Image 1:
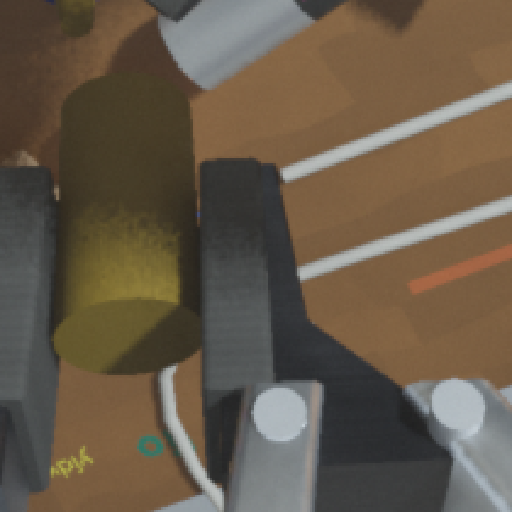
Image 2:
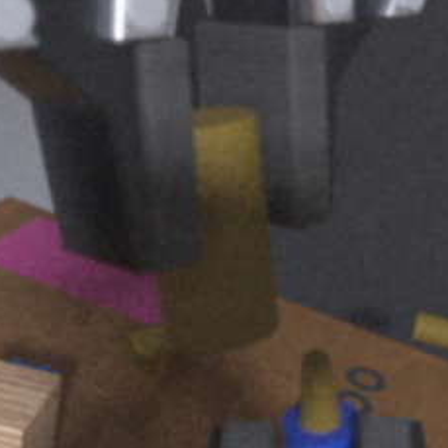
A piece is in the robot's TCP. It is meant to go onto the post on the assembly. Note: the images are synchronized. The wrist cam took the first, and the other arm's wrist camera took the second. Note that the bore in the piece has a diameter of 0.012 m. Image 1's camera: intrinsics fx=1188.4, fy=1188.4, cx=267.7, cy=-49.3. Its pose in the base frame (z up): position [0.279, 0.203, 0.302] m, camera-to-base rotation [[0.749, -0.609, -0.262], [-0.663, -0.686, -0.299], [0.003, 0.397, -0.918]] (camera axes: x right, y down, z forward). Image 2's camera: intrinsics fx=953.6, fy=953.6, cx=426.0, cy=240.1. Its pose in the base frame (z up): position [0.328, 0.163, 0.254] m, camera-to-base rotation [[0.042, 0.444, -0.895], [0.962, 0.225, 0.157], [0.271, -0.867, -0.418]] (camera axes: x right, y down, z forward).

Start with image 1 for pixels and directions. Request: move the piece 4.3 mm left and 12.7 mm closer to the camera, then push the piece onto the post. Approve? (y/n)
No. Tilt the piece's rear end 4.8 deg right and 8.1 deg closer to the camera, pivoting on its leading end. Then make that move, and guide it straight on.
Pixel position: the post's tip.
(77, 25)
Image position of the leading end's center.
(126, 112)
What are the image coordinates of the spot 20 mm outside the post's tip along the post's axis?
(88, 154)
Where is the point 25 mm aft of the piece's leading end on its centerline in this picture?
(129, 307)
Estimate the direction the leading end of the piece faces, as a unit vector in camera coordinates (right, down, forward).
[-0.10, -0.69, 0.72]
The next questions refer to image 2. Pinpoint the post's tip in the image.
(315, 356)
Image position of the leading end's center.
(222, 330)
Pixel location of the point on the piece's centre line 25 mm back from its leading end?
(197, 145)
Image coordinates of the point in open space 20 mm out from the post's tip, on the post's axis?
(306, 215)
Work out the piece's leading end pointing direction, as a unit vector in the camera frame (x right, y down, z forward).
[0.06, 0.95, 0.30]
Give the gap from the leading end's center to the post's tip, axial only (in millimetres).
1.3 mm
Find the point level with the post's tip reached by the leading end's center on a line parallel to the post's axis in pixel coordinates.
(223, 338)
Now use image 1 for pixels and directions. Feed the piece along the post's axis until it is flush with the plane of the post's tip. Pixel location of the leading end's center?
(125, 105)
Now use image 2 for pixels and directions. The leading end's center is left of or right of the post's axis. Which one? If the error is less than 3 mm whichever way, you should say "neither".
Left
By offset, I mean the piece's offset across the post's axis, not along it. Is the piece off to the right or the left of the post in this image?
The left
